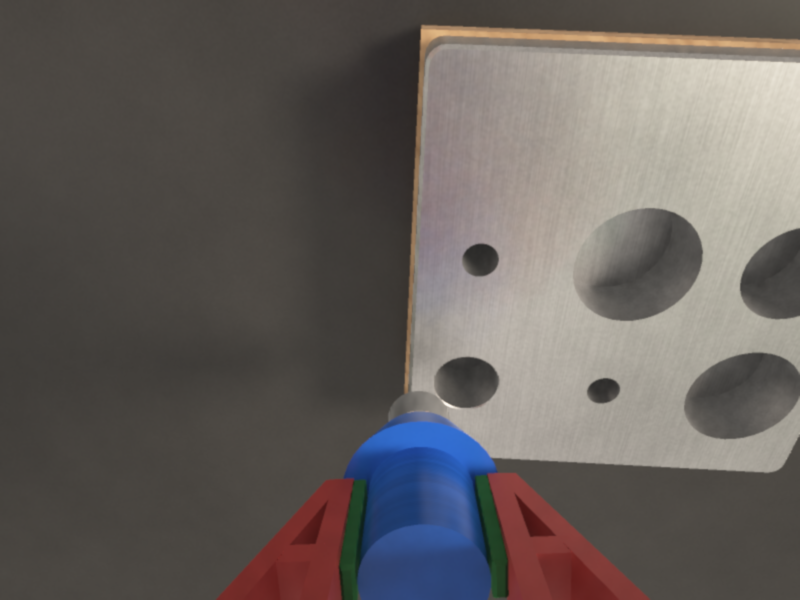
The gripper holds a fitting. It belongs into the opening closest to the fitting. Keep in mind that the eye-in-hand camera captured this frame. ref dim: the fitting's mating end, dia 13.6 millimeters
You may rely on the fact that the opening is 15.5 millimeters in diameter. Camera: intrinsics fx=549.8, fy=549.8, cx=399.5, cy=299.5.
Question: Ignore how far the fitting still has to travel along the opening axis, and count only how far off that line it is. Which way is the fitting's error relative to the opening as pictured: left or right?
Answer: Left
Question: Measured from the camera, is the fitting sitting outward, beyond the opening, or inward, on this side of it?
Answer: Inward
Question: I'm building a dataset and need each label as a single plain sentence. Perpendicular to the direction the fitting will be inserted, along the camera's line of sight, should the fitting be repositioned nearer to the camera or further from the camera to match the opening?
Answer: It should be repositioned further from the camera.
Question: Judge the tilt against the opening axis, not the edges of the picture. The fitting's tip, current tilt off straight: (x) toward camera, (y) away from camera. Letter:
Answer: y
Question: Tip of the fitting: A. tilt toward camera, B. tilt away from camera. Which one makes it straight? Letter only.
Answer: A
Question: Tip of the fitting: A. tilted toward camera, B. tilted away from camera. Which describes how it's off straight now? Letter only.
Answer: B
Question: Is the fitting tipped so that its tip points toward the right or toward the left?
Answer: Its tip points toward the left.
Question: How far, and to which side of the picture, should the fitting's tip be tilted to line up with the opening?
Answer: 2° to the right
